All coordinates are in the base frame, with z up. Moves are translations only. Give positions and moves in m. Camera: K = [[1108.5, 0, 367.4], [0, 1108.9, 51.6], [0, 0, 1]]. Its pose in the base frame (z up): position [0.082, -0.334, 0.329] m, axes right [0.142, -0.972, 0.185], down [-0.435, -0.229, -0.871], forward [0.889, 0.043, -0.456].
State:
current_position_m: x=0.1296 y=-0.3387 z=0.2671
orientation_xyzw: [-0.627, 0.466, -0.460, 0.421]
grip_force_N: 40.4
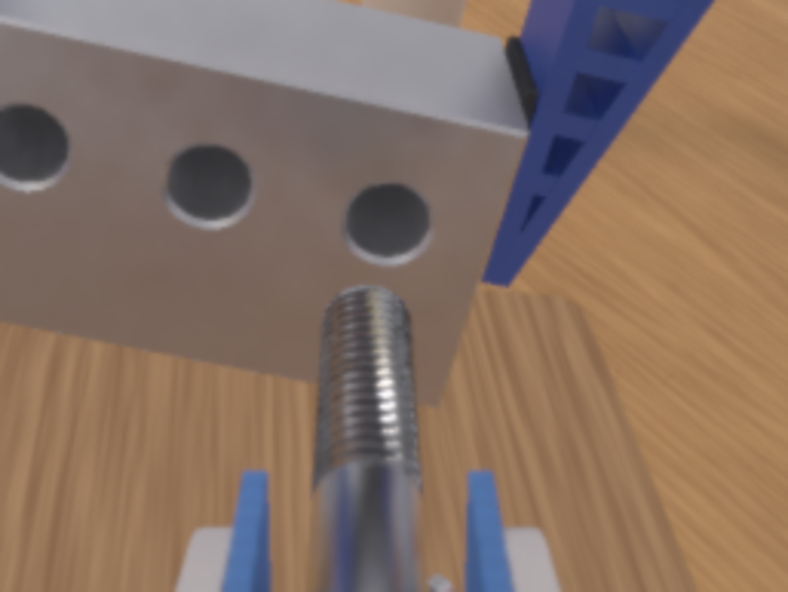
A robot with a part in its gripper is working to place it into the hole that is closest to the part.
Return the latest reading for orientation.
[-0.627, 0.466, -0.460, 0.421]
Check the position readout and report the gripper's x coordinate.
0.1296 m
